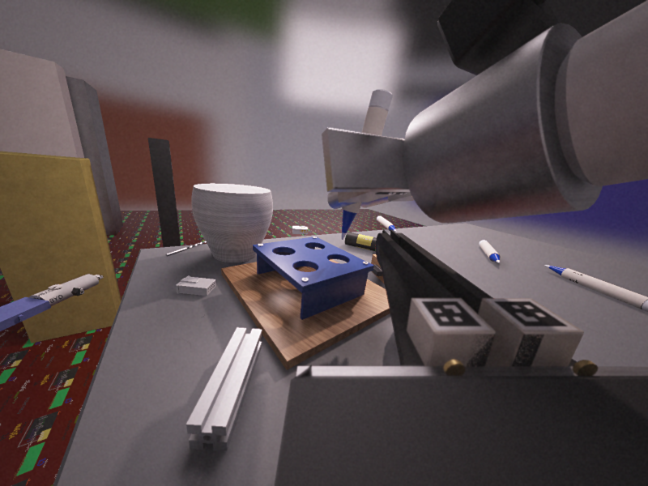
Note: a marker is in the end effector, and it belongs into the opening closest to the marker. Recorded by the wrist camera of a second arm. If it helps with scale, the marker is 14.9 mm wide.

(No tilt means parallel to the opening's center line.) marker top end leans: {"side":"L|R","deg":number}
{"side":"R","deg":7}
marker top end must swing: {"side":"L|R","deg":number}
{"side":"L","deg":7}
